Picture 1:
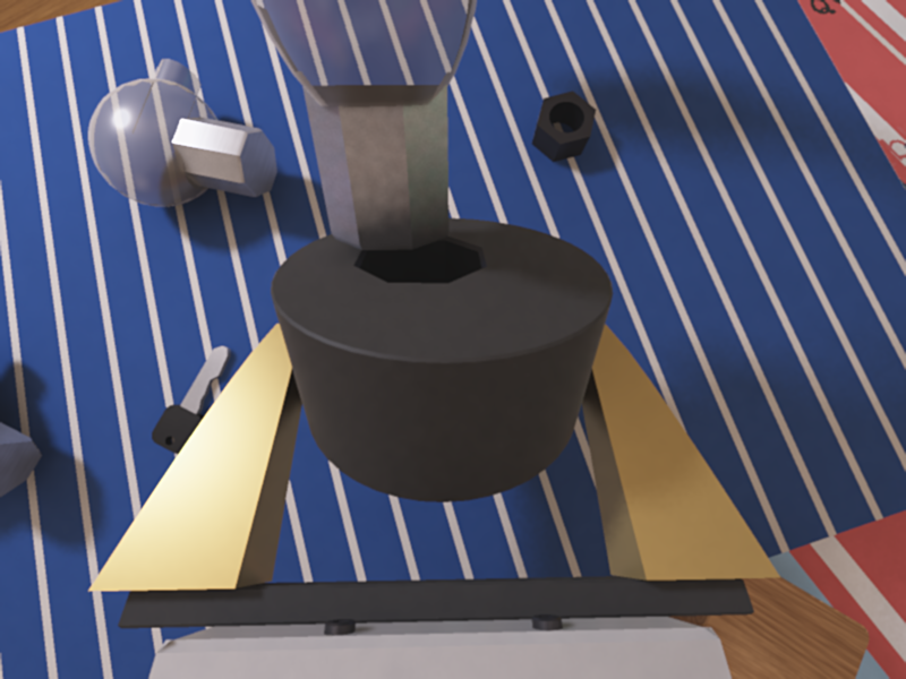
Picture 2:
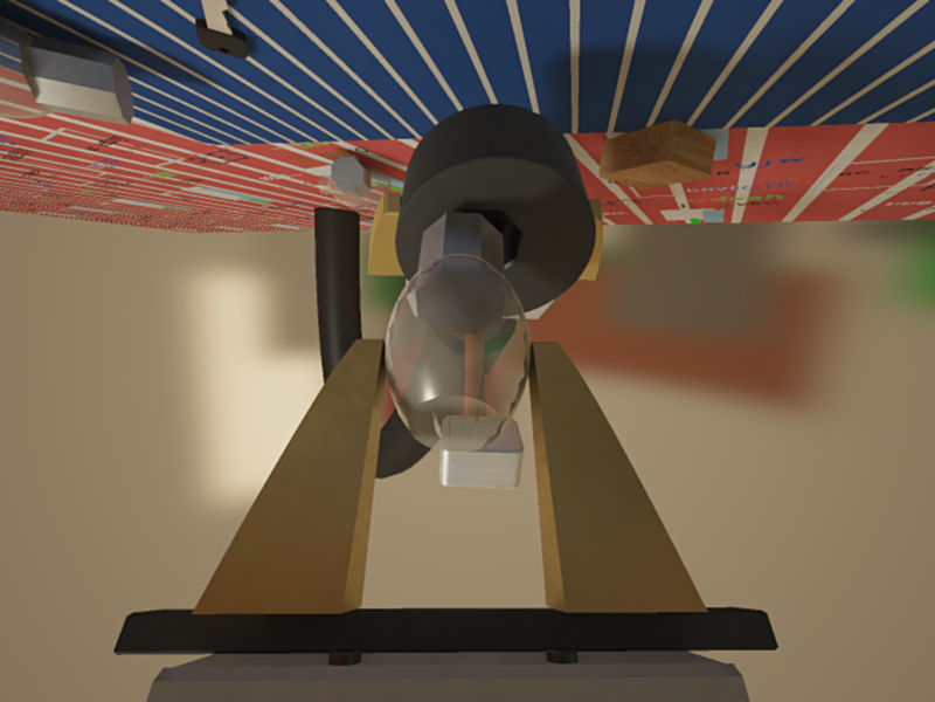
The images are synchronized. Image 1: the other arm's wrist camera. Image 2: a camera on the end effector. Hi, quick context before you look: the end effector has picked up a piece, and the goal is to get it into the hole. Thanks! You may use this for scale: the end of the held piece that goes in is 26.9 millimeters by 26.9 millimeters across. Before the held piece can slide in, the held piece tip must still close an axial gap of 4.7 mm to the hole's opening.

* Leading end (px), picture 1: (393, 231)
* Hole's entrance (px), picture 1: (421, 256)
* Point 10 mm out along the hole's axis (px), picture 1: (420, 214)
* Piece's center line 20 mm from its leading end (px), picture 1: (384, 138)
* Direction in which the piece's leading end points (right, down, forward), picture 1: [0.01, 0.83, 0.56]
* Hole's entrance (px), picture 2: (481, 245)
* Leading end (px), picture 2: (462, 244)
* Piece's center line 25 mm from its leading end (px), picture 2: (460, 296)
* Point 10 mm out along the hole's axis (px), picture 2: (481, 264)
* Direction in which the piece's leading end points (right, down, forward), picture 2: [0.02, -0.82, 0.58]
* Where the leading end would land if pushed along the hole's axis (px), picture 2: (462, 235)
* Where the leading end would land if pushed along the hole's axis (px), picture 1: (395, 249)
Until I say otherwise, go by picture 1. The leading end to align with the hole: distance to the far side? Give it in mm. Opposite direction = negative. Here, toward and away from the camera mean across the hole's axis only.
-4.8
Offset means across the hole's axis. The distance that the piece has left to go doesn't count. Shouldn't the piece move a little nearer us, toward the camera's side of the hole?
Yes
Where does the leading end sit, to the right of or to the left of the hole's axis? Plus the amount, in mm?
6.5 mm left
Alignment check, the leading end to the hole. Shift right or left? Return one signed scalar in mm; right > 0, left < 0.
6.5
